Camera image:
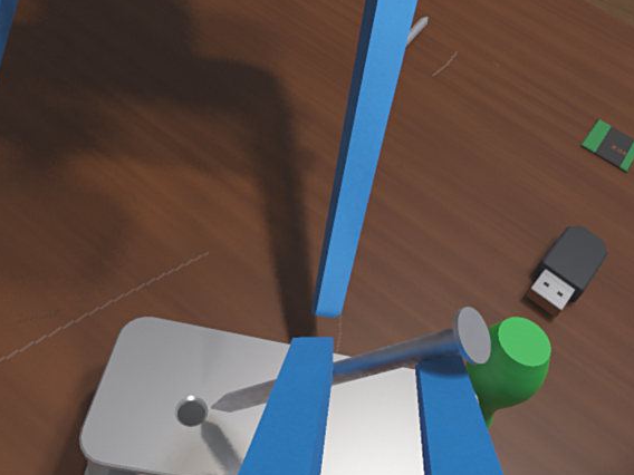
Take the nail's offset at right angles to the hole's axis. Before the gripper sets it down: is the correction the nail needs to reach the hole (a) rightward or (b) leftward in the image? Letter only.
b
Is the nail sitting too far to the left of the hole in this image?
No
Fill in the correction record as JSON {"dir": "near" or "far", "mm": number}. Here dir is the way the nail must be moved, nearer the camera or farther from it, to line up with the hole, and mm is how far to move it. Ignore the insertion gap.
{"dir": "far", "mm": 0.7}
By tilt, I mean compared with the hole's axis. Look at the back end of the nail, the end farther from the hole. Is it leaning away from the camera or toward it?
Toward it
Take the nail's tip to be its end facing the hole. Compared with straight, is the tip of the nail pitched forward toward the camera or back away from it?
The tip is pitched back away from the camera.
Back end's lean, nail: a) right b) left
a
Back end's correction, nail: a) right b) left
b
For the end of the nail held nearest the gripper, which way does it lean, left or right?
right
